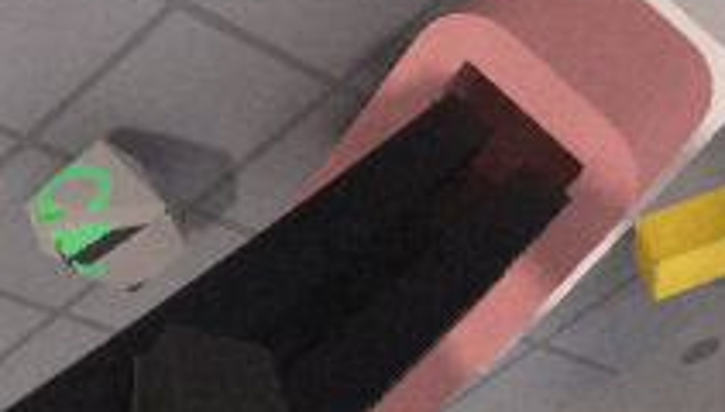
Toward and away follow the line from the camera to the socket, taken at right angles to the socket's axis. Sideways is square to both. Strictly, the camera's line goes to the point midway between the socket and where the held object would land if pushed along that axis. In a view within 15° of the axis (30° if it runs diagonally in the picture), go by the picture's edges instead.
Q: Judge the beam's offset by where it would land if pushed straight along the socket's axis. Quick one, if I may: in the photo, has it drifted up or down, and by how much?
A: Down, 1.9 mm
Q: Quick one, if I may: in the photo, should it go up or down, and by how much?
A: Up, 1.9 mm
